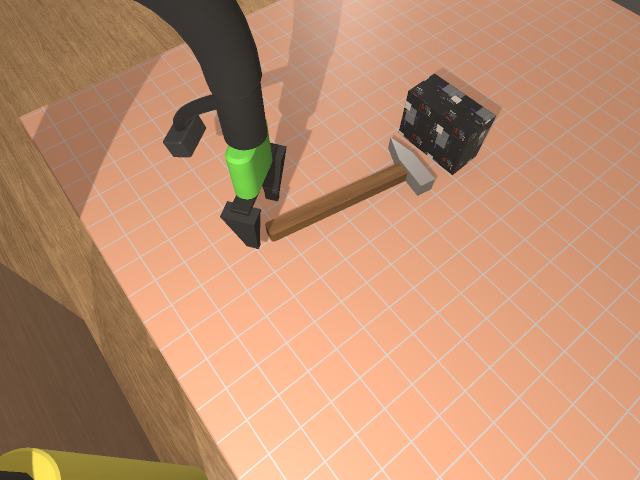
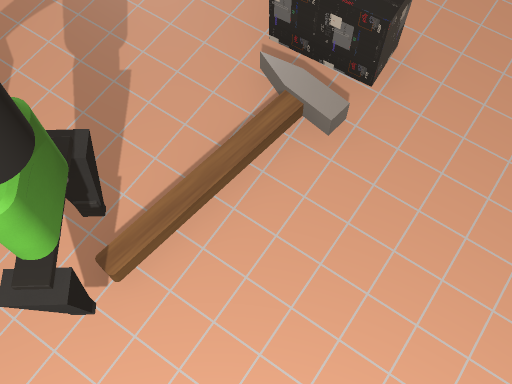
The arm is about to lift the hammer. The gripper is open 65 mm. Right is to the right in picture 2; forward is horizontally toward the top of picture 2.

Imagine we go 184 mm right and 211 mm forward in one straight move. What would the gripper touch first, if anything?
The box
